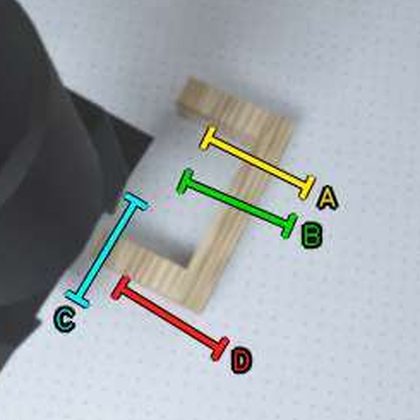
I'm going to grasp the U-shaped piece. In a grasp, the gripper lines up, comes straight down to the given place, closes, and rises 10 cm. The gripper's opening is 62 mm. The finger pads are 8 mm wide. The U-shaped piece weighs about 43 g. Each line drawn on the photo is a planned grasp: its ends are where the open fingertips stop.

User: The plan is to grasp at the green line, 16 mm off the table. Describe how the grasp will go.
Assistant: It's held firmly, and lifts cleanly.
